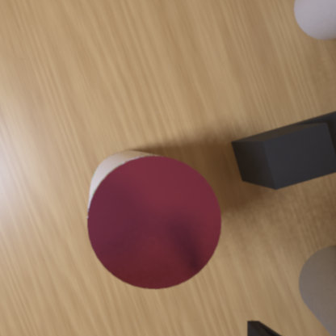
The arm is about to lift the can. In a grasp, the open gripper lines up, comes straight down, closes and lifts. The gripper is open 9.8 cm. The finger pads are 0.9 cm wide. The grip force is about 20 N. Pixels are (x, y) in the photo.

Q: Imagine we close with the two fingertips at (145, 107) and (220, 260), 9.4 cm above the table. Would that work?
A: No
